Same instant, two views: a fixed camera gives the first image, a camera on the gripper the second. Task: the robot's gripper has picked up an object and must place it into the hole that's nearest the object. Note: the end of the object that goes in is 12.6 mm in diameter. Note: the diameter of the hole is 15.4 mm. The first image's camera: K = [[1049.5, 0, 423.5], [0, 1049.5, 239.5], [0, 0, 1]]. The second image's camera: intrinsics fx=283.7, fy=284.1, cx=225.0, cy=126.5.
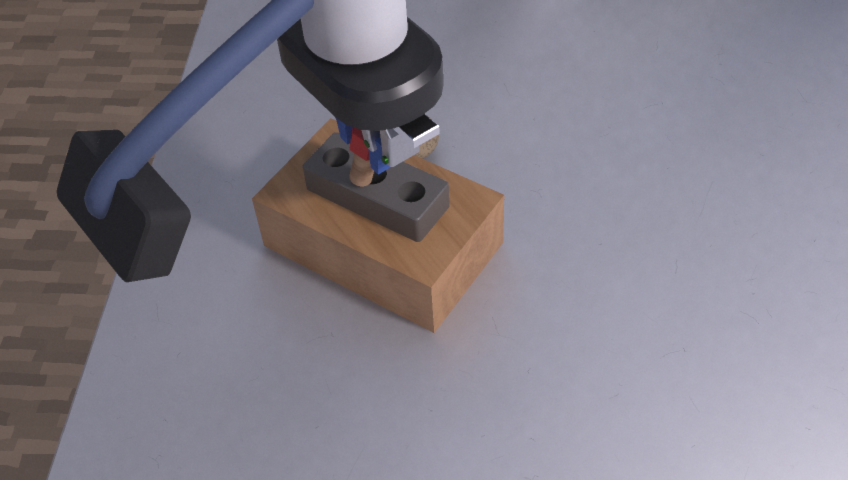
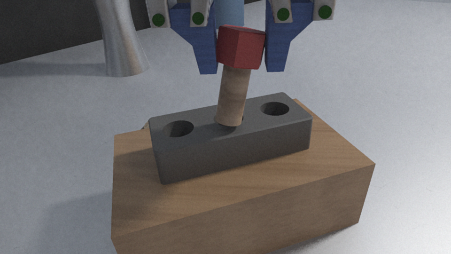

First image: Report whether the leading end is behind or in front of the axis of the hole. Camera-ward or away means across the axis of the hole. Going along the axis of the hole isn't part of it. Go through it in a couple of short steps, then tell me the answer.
The first image: leading end at (360, 177), hole at (373, 174)
The second image: leading end at (228, 120), hole at (228, 118)
Let g be the gap along the axis, d the offset away from the first image's camera, and s the offset to the right in the first image
s ≈ -7.1 mm
In the first image it looks -0.9 mm out along the axis: 0.68 g + 0.73 d + 0.01 s = -0.9
In the second image it looks -0.1 mm across the axis (right is positive): -0.84 d + 0.55 s = -0.1
Solving: g = 3.6 mm, d = -4.5 mm
Answer: In front

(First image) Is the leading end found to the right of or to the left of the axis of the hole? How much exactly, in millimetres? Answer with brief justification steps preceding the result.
Leading end at (360, 177), hole at (373, 174)
Gap along the axis ≈ 3.5 mm
Pushed straight in, it lands at (361, 181)
Its miss has a component of 12.7 px to the left
Scale that way ≈ 1.79 px/mm
Offset = 12.7 / 1.79 = 7.1 mm
Answer: Left, 7.1 mm

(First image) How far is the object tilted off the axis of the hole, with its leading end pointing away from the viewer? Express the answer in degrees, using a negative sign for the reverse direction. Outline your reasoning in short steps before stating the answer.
Leading end at (360, 177)
20 mm back along its center line: (365, 154)
If it were straight, that would be at (357, 152)
The difference has a component of 2.7 px toward the viewer
At about 1.33 px/mm, that's 2.7 / 1.33 = 2.0 mm
Its top leans asin(2.0 / 20) = 6° that way, so its leading end points away from the viewer
Answer: 6
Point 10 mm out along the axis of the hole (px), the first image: (371, 161)
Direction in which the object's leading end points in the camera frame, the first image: [-0.19, 0.56, 0.80]
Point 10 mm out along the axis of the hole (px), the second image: (227, 100)
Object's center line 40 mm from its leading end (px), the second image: (243, 33)
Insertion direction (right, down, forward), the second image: [0.05, 0.84, 0.53]
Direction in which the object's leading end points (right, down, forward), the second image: [-0.15, 0.90, 0.41]
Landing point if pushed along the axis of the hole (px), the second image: (228, 126)

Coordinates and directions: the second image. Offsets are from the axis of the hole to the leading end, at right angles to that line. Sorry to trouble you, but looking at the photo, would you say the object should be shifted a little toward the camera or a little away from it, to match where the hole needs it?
away

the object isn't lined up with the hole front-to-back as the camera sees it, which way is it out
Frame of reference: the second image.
forward, toward the camera

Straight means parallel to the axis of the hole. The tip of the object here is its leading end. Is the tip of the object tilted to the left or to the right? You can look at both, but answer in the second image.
The tip is tilted to the left.
